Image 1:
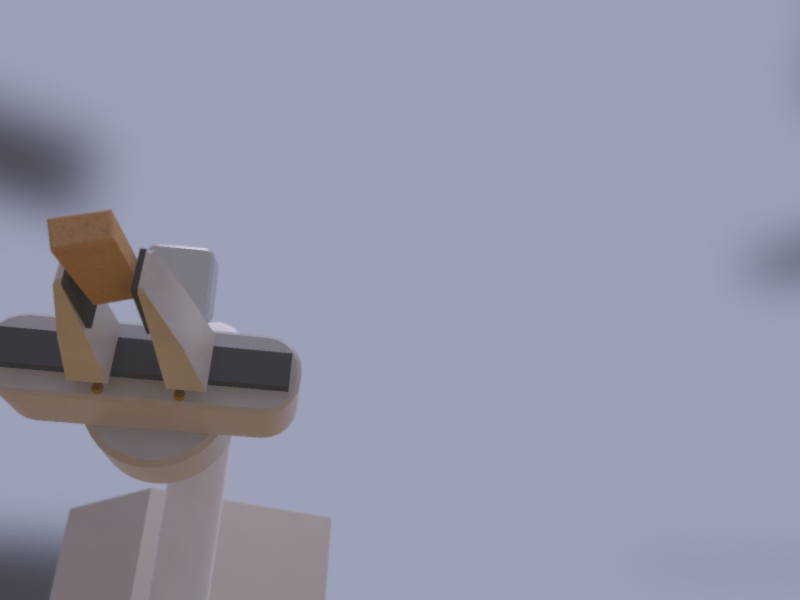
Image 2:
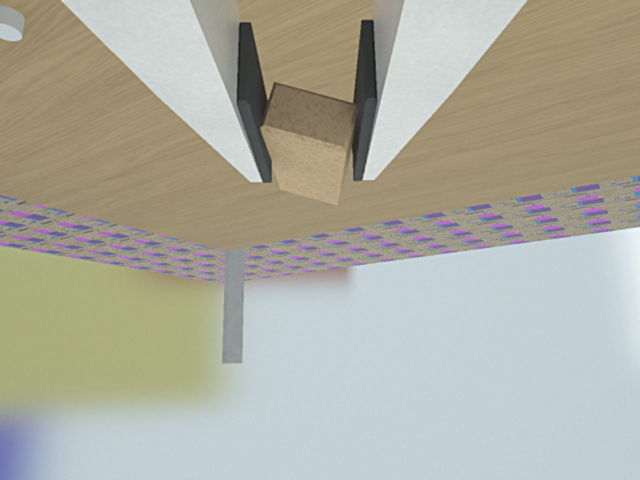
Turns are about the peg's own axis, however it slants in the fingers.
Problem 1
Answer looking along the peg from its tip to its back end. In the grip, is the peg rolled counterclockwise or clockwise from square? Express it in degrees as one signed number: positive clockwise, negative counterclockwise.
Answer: -17
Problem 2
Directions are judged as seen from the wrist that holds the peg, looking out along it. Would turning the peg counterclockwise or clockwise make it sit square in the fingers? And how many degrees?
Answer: 17° counterclockwise
